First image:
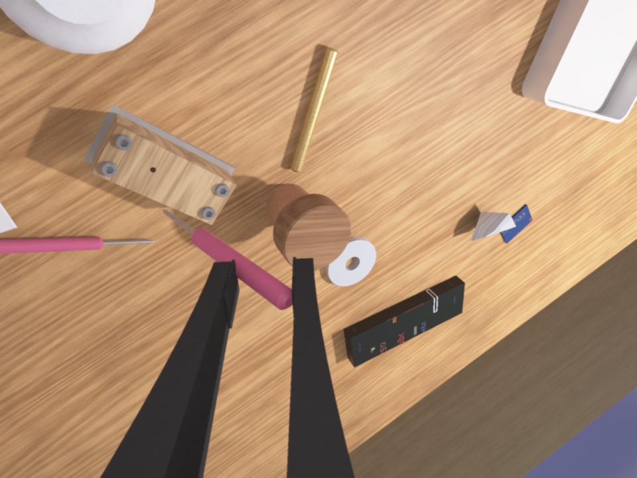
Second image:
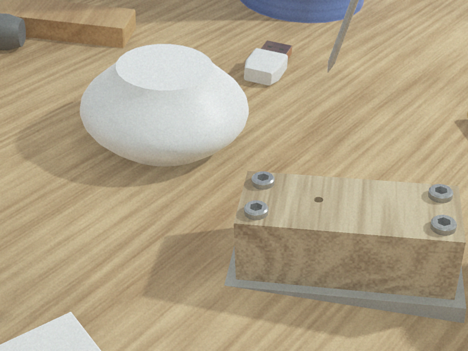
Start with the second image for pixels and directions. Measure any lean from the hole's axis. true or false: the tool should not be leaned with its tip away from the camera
false

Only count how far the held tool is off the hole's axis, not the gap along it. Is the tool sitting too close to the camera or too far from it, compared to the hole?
Too close

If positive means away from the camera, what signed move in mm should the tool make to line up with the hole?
+1.2 mm

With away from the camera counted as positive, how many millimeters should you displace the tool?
1.2 mm

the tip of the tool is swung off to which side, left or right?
left

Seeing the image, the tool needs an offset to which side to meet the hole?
The left

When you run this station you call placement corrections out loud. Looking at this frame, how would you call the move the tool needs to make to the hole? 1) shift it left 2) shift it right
1
